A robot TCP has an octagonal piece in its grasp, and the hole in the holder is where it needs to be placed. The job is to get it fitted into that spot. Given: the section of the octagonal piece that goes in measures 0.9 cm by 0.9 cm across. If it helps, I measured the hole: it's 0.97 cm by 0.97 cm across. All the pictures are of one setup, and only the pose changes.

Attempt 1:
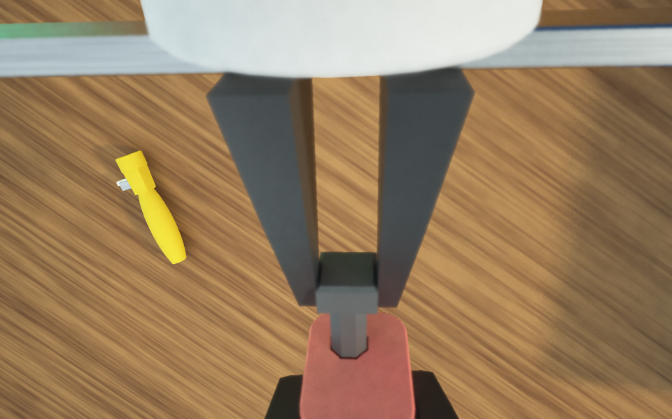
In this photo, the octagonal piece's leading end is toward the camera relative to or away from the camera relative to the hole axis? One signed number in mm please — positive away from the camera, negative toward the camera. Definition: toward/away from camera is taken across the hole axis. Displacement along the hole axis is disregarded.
0
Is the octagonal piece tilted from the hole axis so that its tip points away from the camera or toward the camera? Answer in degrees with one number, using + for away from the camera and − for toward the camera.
0
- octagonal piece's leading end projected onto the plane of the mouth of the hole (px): (349, 342)
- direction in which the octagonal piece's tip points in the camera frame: [0.03, 0.82, 0.57]

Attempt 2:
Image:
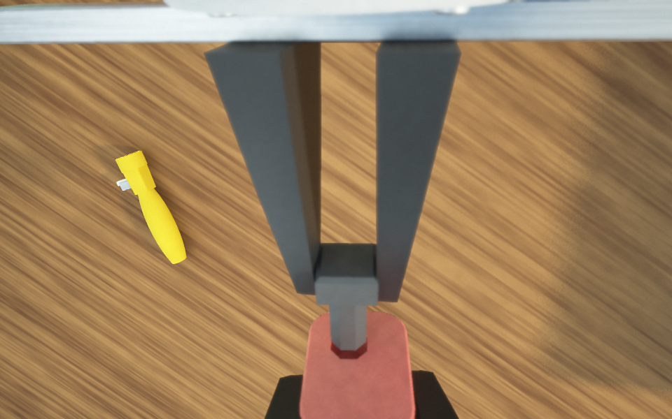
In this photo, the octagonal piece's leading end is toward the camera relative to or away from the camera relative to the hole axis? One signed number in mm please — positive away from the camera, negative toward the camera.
0
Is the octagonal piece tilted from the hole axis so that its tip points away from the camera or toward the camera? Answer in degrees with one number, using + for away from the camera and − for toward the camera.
0
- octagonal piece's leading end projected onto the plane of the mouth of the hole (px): (348, 343)
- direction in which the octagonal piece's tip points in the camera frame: [0.03, 0.82, 0.57]

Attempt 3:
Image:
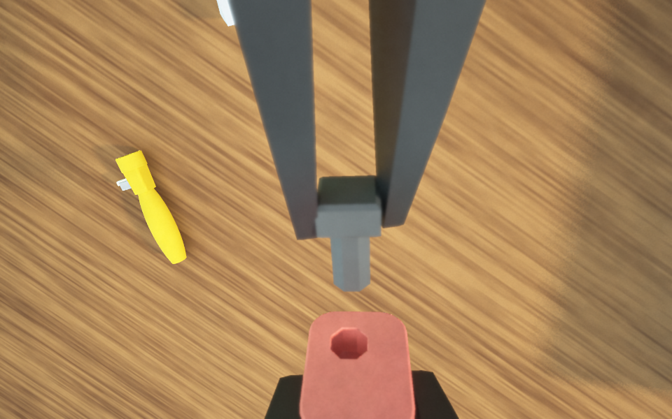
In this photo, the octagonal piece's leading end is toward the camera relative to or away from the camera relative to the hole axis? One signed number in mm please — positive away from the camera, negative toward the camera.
5
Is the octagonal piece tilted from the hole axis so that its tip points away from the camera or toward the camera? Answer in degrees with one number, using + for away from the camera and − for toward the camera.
0
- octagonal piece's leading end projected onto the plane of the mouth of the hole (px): (352, 327)
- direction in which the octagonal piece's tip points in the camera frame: [0.05, 0.82, 0.57]

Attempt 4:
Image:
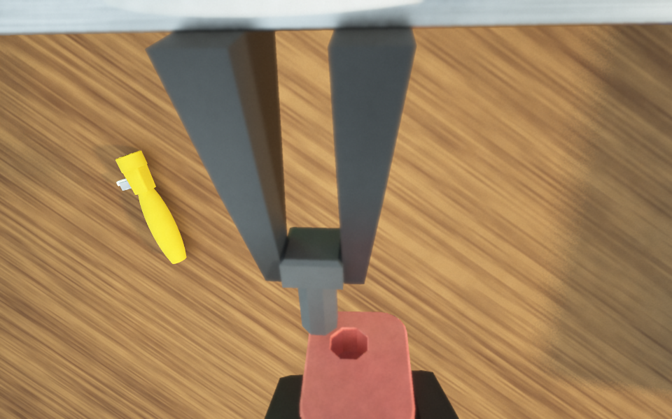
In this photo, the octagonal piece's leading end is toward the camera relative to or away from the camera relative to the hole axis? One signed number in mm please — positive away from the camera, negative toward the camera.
3
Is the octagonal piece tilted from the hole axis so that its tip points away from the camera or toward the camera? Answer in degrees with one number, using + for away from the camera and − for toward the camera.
0
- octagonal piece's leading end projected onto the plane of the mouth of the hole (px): (321, 336)
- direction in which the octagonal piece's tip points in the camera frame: [0.03, 0.82, 0.57]

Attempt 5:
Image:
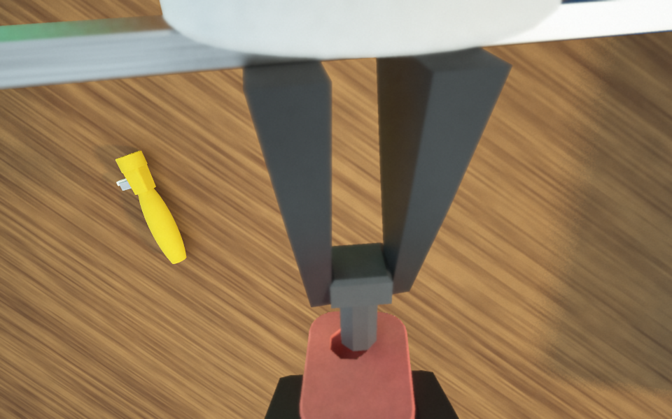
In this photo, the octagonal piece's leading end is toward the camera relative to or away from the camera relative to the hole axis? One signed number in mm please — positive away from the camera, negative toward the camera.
0
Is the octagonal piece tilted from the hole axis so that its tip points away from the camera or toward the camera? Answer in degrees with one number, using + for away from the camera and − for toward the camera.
0
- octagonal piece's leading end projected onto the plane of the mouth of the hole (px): (358, 341)
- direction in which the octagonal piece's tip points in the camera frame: [0.03, 0.82, 0.57]

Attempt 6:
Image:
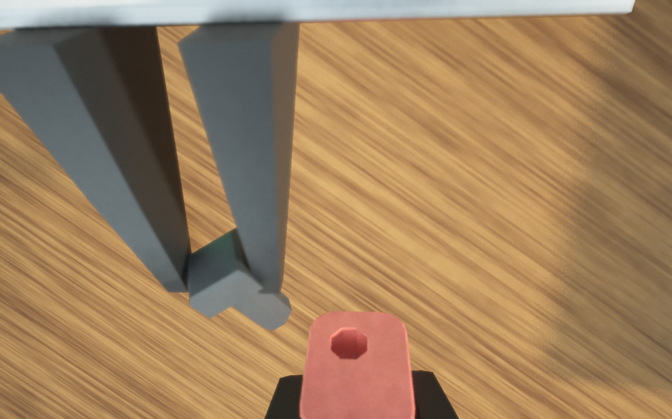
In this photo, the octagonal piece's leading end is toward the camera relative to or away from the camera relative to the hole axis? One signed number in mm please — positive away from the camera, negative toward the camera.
4
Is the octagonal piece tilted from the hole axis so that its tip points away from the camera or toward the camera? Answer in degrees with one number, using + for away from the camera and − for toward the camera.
13
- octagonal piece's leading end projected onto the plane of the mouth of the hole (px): (279, 339)
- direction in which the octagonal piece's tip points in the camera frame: [0.42, 0.57, 0.71]

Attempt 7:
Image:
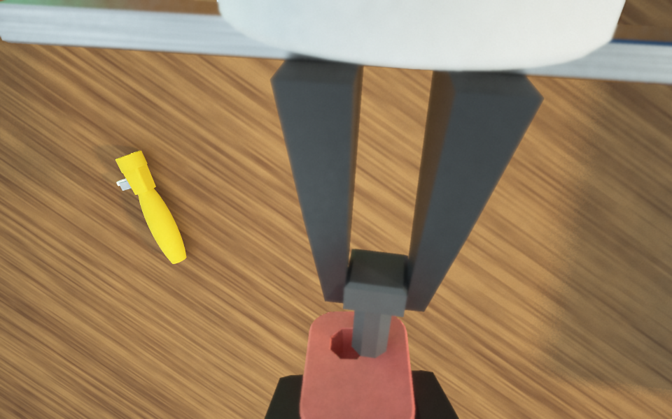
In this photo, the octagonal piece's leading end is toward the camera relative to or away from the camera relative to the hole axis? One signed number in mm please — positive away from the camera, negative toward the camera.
0
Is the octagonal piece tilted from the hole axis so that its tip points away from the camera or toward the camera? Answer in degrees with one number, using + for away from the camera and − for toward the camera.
-1
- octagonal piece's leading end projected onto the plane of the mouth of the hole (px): (369, 344)
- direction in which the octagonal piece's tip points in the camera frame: [-0.03, 0.83, 0.56]

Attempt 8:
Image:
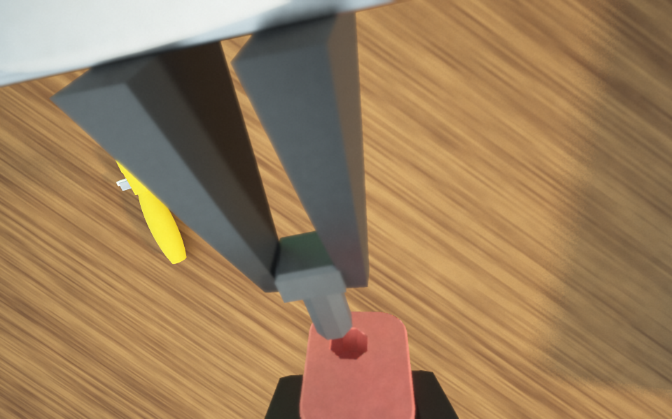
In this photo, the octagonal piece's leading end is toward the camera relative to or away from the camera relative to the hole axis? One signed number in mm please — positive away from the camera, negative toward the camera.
-1
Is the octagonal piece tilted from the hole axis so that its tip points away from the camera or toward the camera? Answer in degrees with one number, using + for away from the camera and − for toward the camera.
4
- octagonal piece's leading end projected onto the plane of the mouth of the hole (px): (335, 345)
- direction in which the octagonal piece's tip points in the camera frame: [0.23, 0.76, 0.61]
